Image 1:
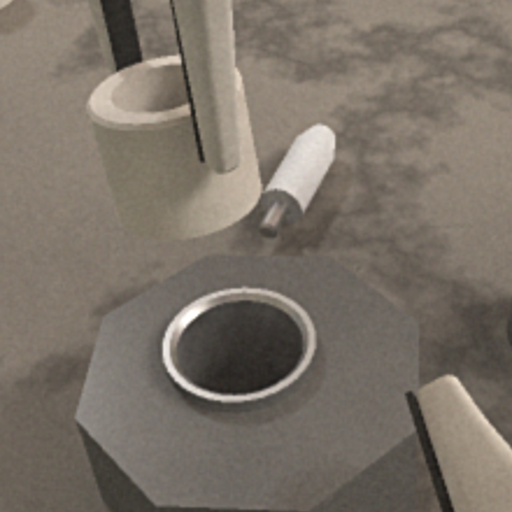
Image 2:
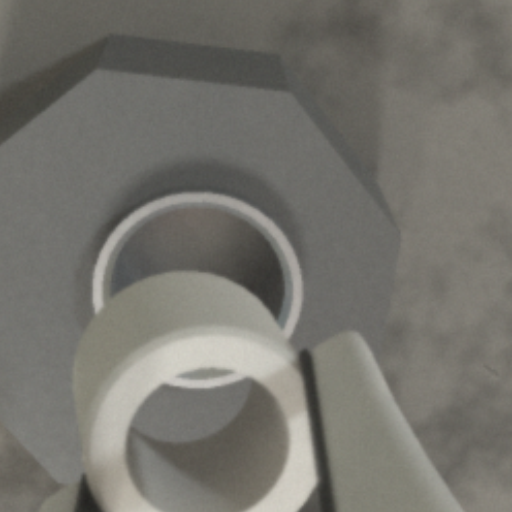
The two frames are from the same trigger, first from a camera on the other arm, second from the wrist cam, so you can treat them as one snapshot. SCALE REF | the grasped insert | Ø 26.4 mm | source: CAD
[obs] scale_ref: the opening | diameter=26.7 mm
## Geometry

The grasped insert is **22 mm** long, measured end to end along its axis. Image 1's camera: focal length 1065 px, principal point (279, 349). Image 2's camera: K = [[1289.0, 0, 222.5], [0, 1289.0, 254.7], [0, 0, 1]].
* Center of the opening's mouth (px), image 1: (238, 341)
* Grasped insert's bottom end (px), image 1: (189, 198)
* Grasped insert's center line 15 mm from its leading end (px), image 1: (171, 123)
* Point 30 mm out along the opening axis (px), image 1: (223, 233)
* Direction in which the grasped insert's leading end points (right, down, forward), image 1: [0.15, 0.76, 0.63]
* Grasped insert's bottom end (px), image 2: (181, 375)
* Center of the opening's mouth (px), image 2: (197, 292)
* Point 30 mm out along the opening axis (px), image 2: (196, 376)
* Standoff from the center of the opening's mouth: 40 mm
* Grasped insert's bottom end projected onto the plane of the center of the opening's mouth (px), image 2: (186, 261)
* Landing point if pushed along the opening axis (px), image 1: (214, 349)

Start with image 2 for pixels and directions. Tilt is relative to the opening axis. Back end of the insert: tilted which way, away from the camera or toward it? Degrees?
Toward the camera, 5°

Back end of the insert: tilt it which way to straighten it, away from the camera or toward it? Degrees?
Away from the camera, 5°

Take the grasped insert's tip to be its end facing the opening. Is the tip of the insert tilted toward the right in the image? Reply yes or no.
no

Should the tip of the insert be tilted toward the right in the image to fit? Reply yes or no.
yes

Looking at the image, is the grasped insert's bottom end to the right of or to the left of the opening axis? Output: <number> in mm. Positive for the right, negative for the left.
-2

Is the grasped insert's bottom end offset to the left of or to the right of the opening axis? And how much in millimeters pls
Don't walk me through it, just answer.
2 mm left

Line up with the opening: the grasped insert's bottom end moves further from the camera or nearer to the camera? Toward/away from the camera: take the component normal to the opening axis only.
Further

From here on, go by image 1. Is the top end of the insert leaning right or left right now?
Left
